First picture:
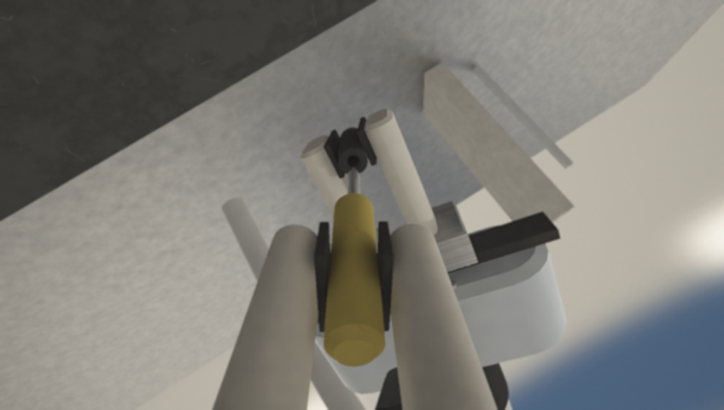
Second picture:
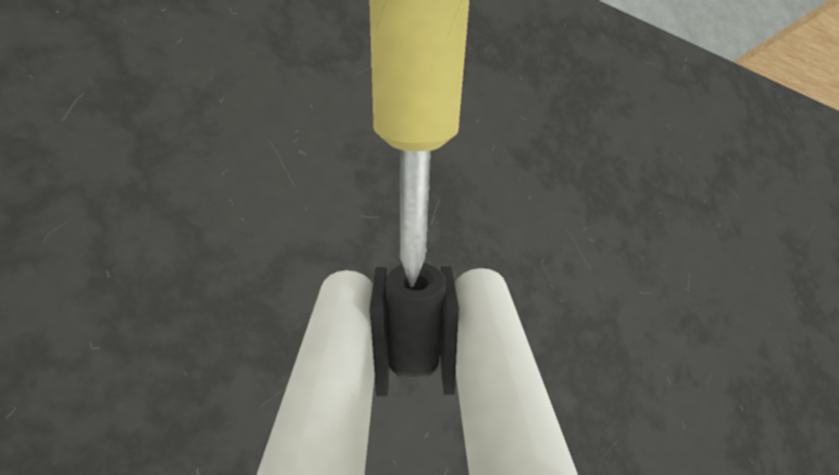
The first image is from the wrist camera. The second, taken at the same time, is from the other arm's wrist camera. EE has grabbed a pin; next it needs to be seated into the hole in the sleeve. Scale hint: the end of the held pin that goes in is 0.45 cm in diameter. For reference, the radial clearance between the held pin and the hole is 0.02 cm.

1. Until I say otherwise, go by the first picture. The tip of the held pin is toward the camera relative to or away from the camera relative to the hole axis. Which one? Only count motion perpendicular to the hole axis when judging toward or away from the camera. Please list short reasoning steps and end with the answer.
The first picture: tip at (353, 167), hole at (353, 162)
The second picture: tip at (411, 285), hole at (416, 278)
Let g be the gap along the axis, d the offset away from the first picture's camera, and s the offset to the right in the first picture
s ≈ 0.2 mm
In the first picture it looks 2.1 mm out along the axis: 0.43 g + 0.9 d = 2.1
In the second picture it looks -1.2 mm out along the axis: 0.77 g - 0.59 d - 0.25 s = -1.2
Solving: g = 0.2 mm, d = 2.2 mm
So: Away
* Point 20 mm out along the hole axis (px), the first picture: (353, 187)
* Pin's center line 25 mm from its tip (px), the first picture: (353, 201)
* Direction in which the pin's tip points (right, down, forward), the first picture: [-0.02, -0.53, 0.85]
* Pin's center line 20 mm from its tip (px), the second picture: (414, 189)
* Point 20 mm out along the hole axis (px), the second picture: (419, 184)
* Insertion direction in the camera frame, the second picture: [-0.03, 0.83, 0.56]
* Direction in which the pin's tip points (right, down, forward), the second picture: [-0.03, 0.83, 0.56]
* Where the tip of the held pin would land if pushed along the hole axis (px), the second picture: (411, 285)
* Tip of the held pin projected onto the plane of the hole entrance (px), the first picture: (353, 167)
